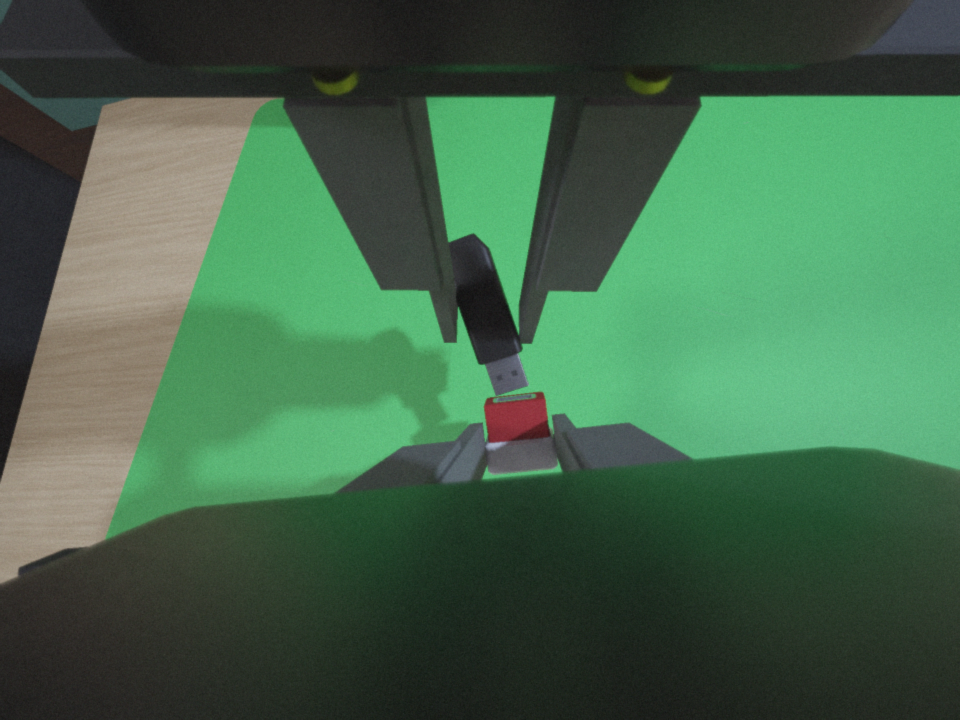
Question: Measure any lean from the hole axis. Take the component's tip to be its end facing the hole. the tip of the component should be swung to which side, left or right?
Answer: left

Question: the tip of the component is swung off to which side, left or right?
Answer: right

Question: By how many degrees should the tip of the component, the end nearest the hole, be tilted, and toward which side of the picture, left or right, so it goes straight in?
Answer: 11.3° to the left
